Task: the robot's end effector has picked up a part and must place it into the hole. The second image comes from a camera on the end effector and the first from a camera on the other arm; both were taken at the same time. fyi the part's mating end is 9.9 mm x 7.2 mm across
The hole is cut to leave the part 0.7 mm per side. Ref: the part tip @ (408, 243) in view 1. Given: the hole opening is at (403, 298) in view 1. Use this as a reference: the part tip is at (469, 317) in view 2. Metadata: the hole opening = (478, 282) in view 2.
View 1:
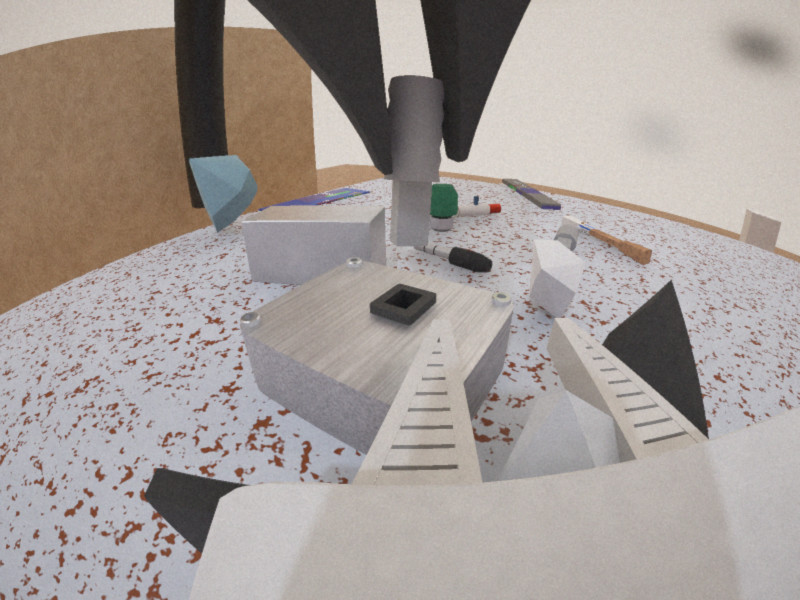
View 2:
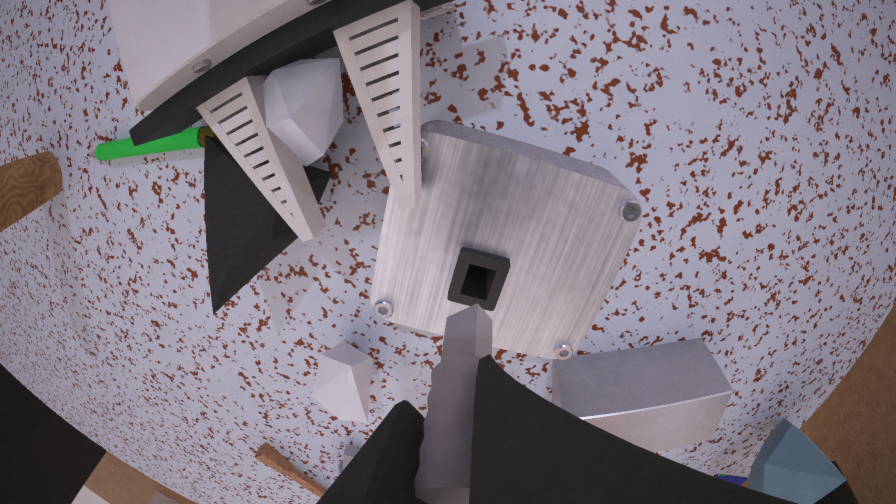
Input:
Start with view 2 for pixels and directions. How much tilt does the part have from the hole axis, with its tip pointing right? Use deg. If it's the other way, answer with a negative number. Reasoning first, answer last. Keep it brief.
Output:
Tip at (469, 317)
30 mm back along its center line: (461, 414)
If it were straight, that would be at (464, 402)
The difference has a component of 1.7 px left
At about 4.76 px/mm, that's 1.7 / 4.76 = 0.4 mm
Its tail end leans asin(0.4 / 30) = 1° that way, so its tip points right
Answer: 1
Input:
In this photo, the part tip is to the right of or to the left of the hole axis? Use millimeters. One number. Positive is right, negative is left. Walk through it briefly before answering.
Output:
Tip at (469, 317), hole at (478, 282)
Gap along the axis ≈ 19.4 mm
Pushed straight in, it lands at (471, 280)
Its miss has a component of 6.2 px left
Scale that way ≈ 3.25 px/mm
Offset = 6.2 / 3.25 = 1.9 mm
Answer: -1.9
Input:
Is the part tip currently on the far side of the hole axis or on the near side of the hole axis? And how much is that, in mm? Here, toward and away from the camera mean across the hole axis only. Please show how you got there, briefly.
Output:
View 2: tip at (469, 317), hole at (478, 282)
View 1: tip at (408, 243), hole at (403, 298)
Let g be the gap along the axis, d the offset away from view 2's camera, and s the offset to the right in view 2
s ≈ -1.9 mm
In view 2 it looks 9.5 mm out along the axis: 0.51 g + 0.86 d + 0.01 s = 9.5
In view 1 it looks 16.6 mm out along the axis: 0.88 g + 0.45 d + 0.15 s = 16.6
Solving: g = 19.4 mm, d = -0.4 mm
Answer: 0.4 mm to the near side
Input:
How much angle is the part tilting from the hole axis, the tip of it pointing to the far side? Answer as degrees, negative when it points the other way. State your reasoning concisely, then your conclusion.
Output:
If it were straight, the part would be seen about 36° from end-on
It's seen about 45° from end-on
Its tail end leans 45 - 36 = 9° to the far side, so its tip points to the near side
Answer: -9
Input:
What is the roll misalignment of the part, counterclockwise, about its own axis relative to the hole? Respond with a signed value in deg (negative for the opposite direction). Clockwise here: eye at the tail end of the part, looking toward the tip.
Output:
-41
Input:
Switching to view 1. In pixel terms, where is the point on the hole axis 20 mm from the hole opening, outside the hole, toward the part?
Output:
(403, 240)
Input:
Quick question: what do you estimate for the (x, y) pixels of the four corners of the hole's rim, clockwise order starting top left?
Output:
(383, 302), (401, 289), (423, 295), (406, 309)
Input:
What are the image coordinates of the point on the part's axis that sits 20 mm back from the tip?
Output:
(412, 178)
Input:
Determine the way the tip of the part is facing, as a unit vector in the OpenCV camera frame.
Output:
[-0.05, 0.94, 0.33]
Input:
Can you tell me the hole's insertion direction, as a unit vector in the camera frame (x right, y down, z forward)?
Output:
[0.01, 0.89, 0.46]
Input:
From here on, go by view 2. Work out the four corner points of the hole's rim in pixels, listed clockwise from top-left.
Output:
(469, 263), (496, 270), (486, 300), (460, 293)
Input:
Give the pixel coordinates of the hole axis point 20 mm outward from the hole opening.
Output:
(476, 321)
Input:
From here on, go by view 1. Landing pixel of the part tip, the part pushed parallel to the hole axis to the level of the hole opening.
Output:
(408, 300)
